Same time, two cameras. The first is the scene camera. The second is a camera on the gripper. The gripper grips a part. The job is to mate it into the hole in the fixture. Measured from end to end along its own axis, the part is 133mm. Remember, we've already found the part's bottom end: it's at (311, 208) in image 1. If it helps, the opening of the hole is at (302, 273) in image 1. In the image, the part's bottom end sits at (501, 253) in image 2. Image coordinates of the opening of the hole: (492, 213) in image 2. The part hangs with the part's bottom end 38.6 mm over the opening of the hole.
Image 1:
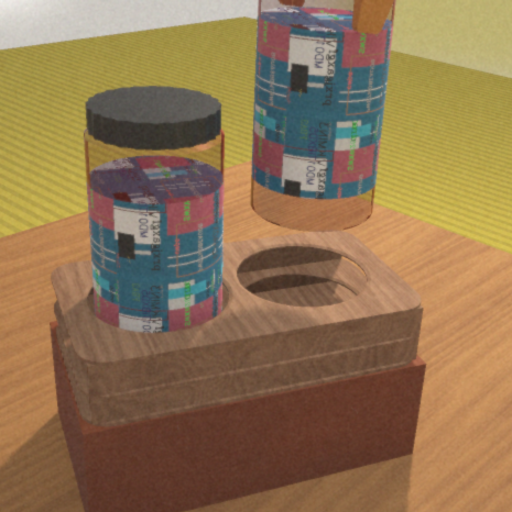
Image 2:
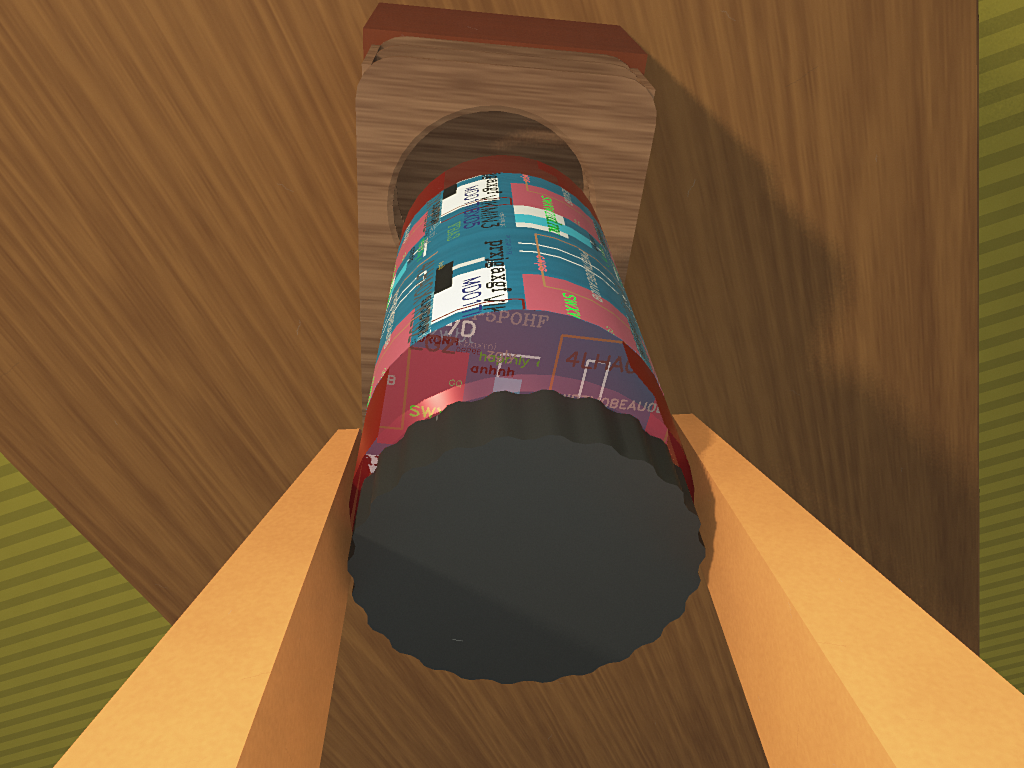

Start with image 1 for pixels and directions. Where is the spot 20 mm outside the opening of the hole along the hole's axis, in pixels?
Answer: (304, 239)
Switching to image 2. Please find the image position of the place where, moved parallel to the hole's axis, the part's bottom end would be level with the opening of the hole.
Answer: (497, 208)
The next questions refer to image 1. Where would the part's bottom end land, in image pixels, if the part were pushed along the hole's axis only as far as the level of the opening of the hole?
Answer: (306, 273)
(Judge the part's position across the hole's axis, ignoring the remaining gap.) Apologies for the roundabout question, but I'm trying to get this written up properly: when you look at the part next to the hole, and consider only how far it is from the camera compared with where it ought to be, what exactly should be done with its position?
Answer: Move it farther from the camera
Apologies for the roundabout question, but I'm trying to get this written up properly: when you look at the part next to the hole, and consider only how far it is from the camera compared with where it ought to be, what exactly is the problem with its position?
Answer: It's too close to the camera
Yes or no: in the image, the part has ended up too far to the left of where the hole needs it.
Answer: No
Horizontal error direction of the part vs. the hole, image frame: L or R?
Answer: R
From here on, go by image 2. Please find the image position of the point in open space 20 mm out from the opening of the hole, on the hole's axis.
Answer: (494, 235)
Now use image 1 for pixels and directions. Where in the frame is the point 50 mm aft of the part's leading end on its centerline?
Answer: (318, 115)
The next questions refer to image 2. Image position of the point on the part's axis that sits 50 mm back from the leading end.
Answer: (508, 332)
